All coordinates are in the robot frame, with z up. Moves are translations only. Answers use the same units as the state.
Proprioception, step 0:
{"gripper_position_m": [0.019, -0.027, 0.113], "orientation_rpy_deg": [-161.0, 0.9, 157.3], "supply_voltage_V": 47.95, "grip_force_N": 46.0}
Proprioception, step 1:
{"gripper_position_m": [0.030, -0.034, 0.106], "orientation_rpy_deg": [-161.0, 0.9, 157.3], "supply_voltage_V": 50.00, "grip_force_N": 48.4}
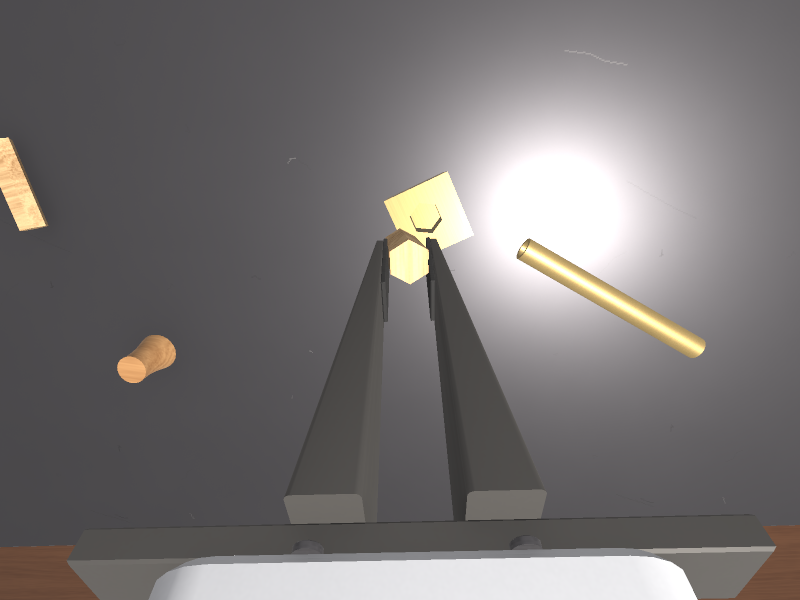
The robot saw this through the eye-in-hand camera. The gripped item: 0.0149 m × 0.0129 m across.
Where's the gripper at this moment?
[0.030, -0.034, 0.106]

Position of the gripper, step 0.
[0.019, -0.027, 0.113]

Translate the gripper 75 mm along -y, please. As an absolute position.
[0.030, -0.109, 0.106]
